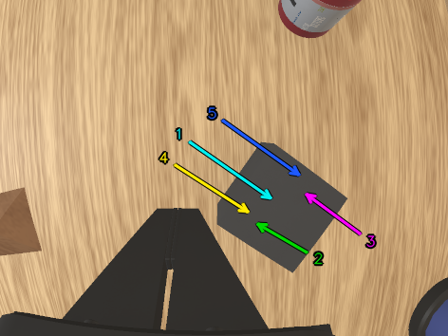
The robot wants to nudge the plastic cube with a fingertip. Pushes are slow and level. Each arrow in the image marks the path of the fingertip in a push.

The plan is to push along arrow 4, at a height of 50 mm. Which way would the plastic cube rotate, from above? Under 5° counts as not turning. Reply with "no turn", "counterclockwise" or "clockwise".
counterclockwise
